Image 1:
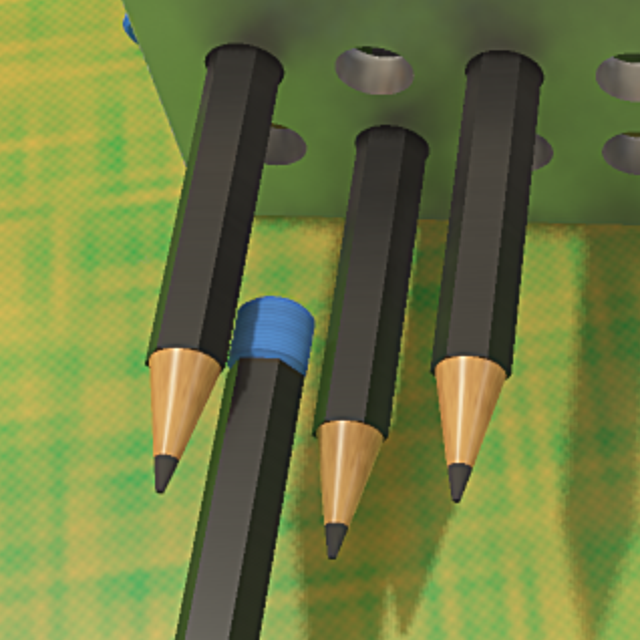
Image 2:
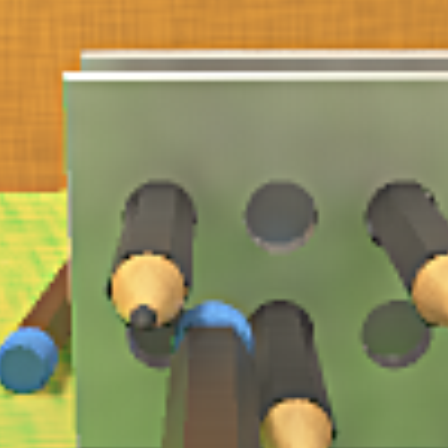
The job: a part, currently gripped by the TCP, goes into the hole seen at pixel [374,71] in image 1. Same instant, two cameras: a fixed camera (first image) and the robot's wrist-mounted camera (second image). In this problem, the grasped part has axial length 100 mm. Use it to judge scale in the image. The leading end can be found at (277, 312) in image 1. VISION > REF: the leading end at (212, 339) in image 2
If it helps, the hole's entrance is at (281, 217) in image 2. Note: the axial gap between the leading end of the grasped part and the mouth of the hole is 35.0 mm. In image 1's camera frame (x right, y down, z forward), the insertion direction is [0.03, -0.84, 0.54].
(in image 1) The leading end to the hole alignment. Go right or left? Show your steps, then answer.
Leading end at (277, 312), hole at (374, 71)
Gap along the axis ≈ 35.0 mm
Pushed straight in, it lands at (312, 111)
Its miss has a component of 54.4 px left
Scale that way ≈ 6.93 px/mm
Offset = 54.4 / 6.93 = 7.8 mm
Final answer: Right

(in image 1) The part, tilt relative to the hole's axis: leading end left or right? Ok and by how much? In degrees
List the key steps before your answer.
Leading end at (277, 312)
30 mm back along its center line: (241, 506)
If it were straight, that would be at (243, 507)
The difference has a component of 1.9 px left
At about 7.75 px/mm, that's 1.9 / 7.75 = 0.2 mm
Its back end leans asin(0.2 / 30) = 0° that way
Final answer: 0 degrees

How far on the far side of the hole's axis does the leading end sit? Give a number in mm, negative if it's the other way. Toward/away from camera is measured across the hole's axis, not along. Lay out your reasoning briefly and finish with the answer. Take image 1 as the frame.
Leading end at (277, 312), hole at (374, 71)
Gap along the axis ≈ 35.0 mm
Pushed straight in, it lands at (312, 111)
Its miss has a component of 50.2 px away from the camera
Scale that way ≈ 4.0 px/mm
Offset = 50.2 / 4.0 = 12.6 mm
Final answer: +12.6

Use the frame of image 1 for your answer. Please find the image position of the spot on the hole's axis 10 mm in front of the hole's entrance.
(365, 127)

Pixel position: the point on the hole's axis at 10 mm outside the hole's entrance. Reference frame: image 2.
(284, 229)

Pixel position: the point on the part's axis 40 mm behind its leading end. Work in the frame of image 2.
(211, 431)

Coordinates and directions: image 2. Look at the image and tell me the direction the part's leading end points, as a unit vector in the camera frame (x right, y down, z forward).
[0.01, -0.36, 0.93]

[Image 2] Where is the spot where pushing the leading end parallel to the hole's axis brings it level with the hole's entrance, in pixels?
(212, 281)
